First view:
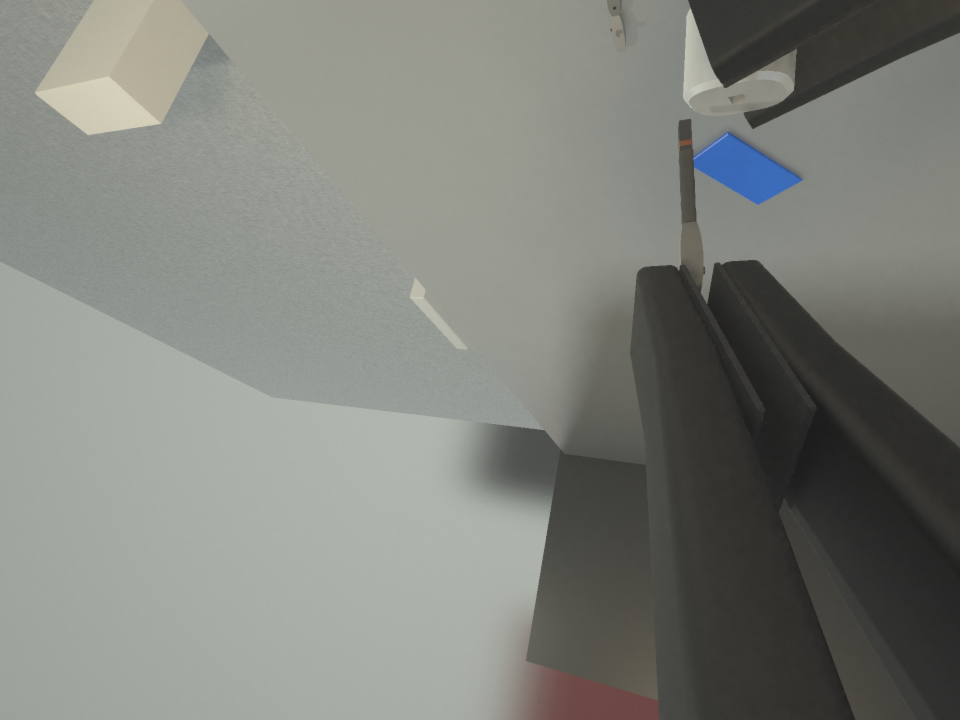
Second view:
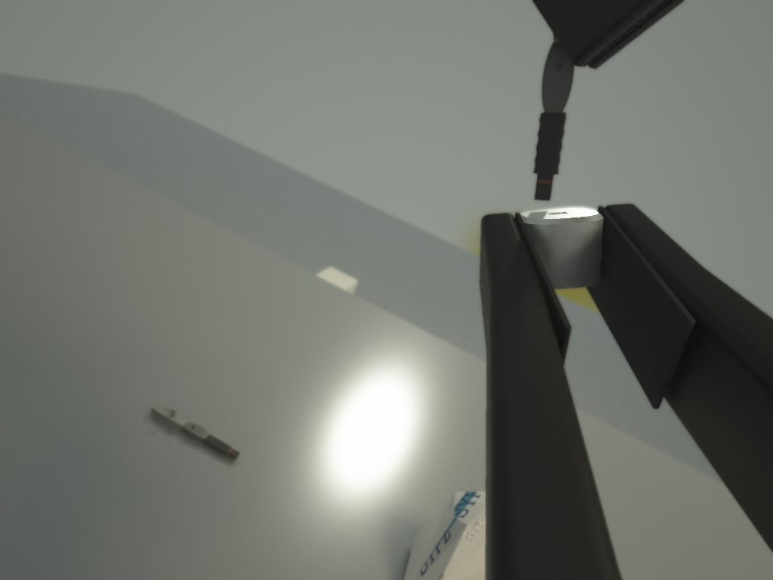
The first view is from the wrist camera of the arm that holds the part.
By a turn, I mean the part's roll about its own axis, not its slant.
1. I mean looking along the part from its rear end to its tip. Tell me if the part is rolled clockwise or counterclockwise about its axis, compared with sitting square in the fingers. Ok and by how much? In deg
11.6° counterclockwise
